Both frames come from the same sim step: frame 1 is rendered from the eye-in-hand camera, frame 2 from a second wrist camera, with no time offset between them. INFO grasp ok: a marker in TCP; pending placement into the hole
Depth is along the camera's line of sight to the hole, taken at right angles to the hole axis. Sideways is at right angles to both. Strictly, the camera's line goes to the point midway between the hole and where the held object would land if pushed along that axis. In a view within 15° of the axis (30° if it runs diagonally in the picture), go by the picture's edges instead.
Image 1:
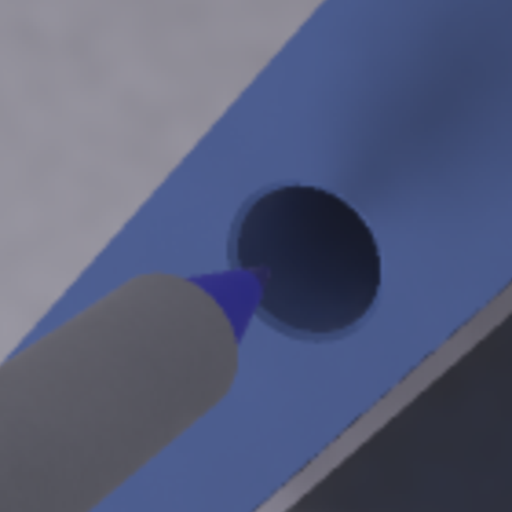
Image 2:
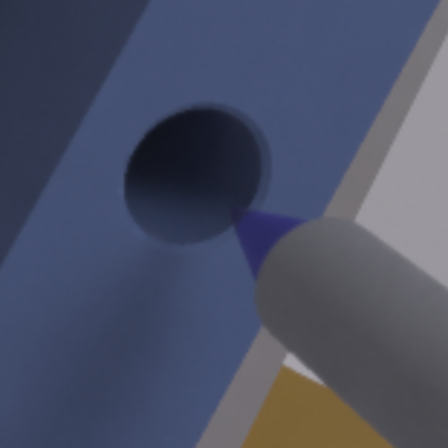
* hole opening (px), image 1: (304, 261)
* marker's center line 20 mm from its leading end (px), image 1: (162, 348)
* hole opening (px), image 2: (197, 179)

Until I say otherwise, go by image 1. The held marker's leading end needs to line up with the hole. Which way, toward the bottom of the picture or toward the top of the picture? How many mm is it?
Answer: 1 mm down
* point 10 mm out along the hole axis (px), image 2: (241, 212)
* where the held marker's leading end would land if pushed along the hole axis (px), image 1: (299, 249)

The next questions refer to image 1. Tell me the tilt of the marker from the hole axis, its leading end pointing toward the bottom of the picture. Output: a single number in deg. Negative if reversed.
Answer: -2
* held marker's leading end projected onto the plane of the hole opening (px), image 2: (203, 188)
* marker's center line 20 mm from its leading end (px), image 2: (326, 287)

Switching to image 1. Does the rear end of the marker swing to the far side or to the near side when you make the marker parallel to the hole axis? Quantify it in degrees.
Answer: 1° to the far side

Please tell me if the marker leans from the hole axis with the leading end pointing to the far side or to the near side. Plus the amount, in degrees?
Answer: 1° to the far side
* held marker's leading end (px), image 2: (235, 212)
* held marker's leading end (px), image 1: (264, 272)
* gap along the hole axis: 7 mm
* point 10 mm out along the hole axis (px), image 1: (255, 294)
